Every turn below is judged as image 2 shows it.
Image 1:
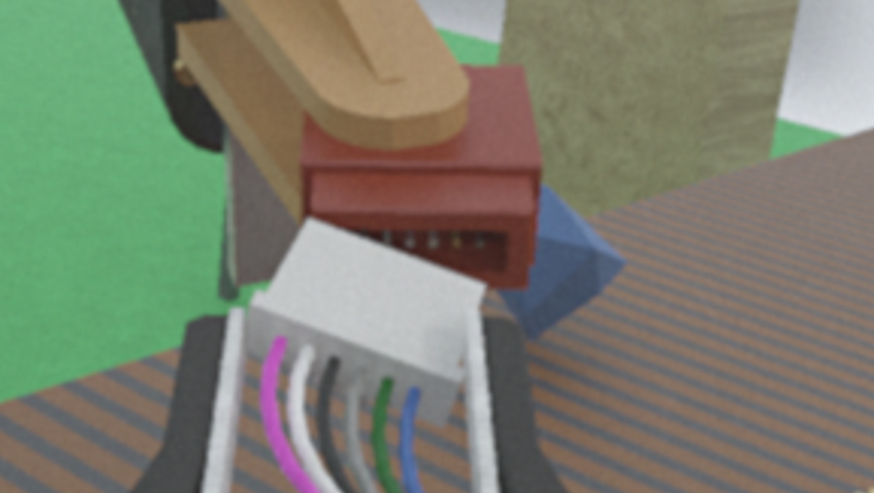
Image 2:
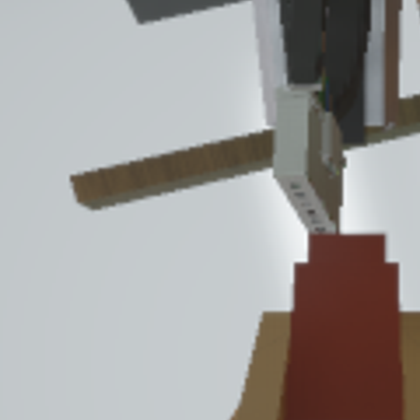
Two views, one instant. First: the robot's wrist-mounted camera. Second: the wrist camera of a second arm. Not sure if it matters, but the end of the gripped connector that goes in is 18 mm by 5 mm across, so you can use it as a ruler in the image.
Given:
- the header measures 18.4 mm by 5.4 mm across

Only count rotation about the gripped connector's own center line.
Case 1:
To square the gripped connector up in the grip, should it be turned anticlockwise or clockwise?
clockwise
